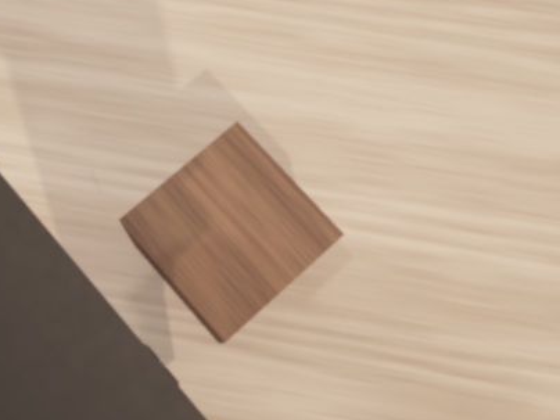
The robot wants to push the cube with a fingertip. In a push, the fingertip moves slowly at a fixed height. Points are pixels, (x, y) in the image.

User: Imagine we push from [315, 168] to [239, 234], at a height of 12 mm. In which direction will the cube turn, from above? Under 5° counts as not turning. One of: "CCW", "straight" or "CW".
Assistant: straight
